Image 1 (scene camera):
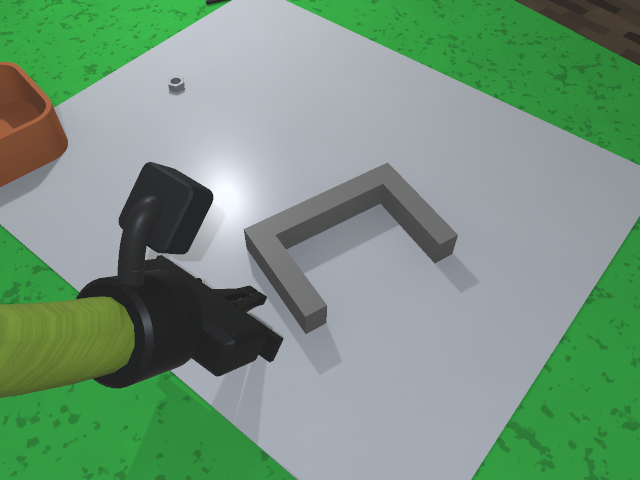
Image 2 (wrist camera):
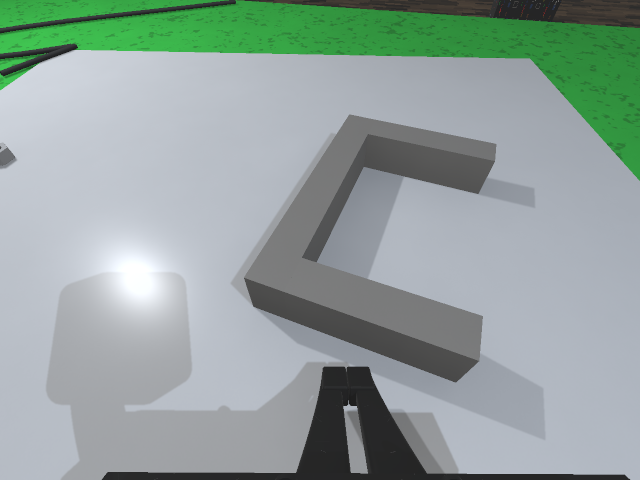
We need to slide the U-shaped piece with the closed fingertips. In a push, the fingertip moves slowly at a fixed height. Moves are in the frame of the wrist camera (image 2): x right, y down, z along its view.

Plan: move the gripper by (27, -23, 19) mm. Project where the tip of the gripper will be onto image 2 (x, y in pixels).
(402, 305)

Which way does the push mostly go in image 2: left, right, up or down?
up

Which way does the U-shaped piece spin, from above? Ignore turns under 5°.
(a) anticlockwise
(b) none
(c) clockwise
a

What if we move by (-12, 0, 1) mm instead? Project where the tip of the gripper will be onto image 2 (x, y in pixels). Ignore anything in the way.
(314, 373)
